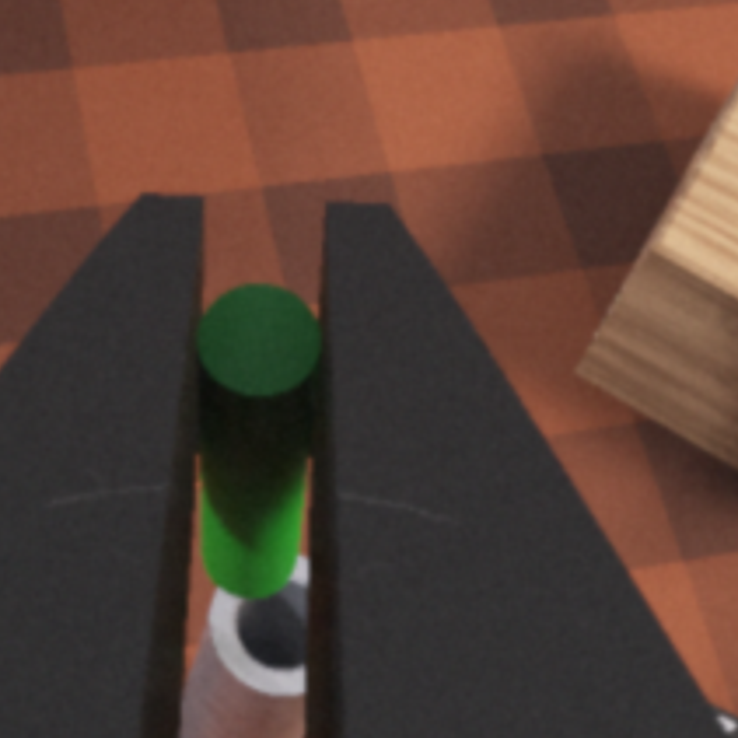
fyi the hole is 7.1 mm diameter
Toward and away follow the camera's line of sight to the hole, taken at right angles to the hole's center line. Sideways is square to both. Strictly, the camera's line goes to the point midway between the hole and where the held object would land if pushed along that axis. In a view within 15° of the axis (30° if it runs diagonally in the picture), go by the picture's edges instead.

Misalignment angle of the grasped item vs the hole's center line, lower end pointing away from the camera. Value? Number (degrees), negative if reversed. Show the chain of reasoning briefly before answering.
Lower end at (250, 551)
30 mm back along its center line: (257, 370)
If it were straight, that would be at (314, 364)
The difference has a component of 25.1 px closer to the camera
At about 15.76 px/mm, that's 25.1 / 15.76 = 1.6 mm
Its top leans asin(1.6 / 30) = 3° that way, so its lower end points farther from the camera
Answer: +3
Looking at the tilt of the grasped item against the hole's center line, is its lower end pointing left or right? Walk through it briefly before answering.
Lower end at (250, 551)
30 mm back along its center line: (257, 370)
If it were straight, that would be at (314, 364)
The difference has a component of 50.8 px left
At about 17.51 px/mm, that's 50.8 / 17.51 = 2.9 mm
Its top leans asin(2.9 / 30) = 6° that way, so its lower end points right
Answer: right
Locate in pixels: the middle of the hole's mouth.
(281, 622)
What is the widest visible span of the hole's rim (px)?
94 px
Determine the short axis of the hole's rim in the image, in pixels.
88 px
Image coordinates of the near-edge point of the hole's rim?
(265, 664)
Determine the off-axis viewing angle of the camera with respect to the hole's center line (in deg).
20°
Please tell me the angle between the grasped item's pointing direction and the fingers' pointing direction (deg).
70°
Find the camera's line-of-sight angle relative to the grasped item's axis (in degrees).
19°
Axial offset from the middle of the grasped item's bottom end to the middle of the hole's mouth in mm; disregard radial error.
13.9 mm
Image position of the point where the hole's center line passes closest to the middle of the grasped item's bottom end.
(308, 558)
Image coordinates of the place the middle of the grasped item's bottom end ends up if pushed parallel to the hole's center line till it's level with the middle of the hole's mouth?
(227, 615)
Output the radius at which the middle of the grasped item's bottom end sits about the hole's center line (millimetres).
4.2 mm
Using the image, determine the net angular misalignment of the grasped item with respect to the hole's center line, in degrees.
6°
